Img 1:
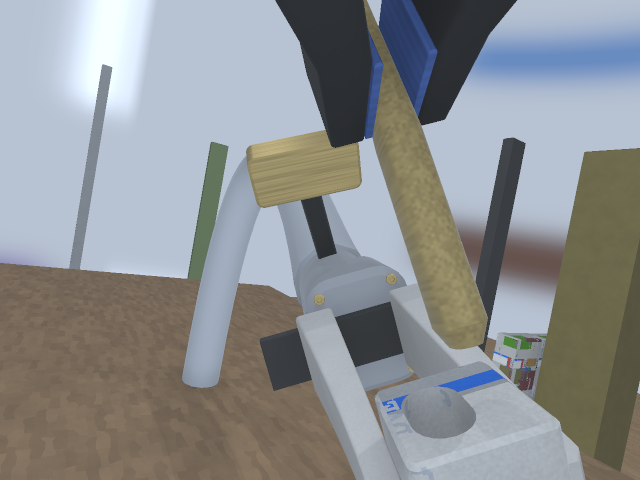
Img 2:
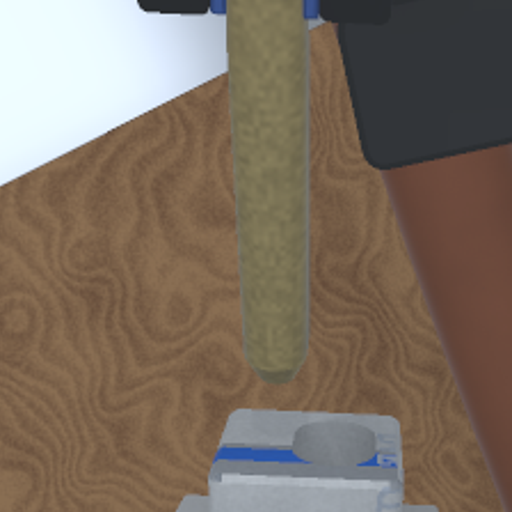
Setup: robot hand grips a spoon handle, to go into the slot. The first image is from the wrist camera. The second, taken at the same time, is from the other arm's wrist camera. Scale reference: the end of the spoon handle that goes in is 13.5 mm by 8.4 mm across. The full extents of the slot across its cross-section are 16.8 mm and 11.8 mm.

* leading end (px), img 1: (465, 345)
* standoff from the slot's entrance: 10.7 mm
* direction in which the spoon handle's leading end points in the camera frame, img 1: [0.26, 0.95, -0.18]
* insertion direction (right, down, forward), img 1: [0.25, 0.96, 0.11]
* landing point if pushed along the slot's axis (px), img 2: (277, 439)
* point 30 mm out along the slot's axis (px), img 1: (399, 256)

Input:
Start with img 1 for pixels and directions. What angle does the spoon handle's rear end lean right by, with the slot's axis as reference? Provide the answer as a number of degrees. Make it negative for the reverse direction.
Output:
-5

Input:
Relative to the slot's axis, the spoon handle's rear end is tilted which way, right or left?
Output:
left

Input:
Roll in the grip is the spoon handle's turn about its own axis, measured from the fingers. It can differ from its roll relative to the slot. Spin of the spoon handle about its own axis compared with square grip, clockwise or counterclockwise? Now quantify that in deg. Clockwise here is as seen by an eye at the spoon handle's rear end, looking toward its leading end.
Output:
0 degrees

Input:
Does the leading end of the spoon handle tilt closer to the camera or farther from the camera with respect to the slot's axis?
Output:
closer
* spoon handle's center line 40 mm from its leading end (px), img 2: (269, 58)
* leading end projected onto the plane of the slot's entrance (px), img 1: (477, 397)
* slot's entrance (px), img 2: (334, 442)

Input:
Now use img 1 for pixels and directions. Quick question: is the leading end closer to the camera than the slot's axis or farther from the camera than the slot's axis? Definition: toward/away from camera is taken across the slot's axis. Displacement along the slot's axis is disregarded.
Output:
farther

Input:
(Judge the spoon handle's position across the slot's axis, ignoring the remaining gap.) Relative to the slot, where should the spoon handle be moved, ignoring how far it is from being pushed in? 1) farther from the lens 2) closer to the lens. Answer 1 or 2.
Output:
2
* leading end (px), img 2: (277, 366)
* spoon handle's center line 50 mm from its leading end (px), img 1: (386, 104)
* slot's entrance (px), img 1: (436, 409)
